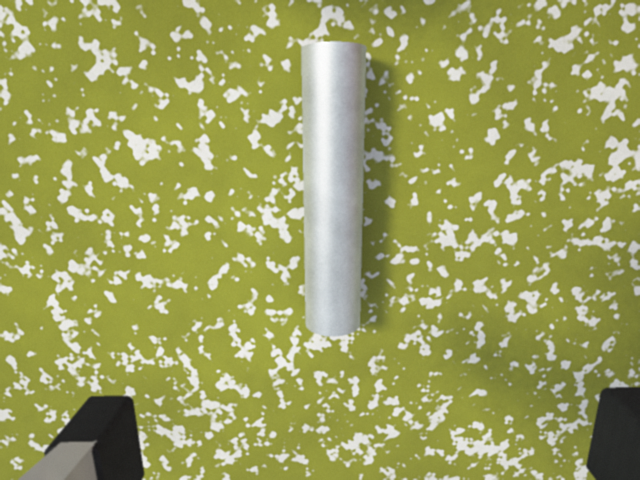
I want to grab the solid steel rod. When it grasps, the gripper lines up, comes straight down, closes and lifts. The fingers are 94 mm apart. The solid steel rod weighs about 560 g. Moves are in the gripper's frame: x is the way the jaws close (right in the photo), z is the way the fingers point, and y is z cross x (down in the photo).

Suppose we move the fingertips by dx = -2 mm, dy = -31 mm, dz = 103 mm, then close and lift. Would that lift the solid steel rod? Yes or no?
No
